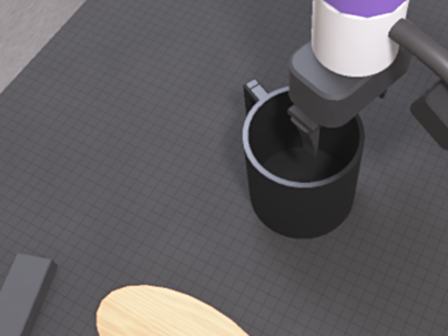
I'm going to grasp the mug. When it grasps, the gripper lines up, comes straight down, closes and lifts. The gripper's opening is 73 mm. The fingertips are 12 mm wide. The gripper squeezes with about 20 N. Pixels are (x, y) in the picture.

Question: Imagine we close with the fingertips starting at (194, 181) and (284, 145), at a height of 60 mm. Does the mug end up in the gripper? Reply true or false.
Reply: true
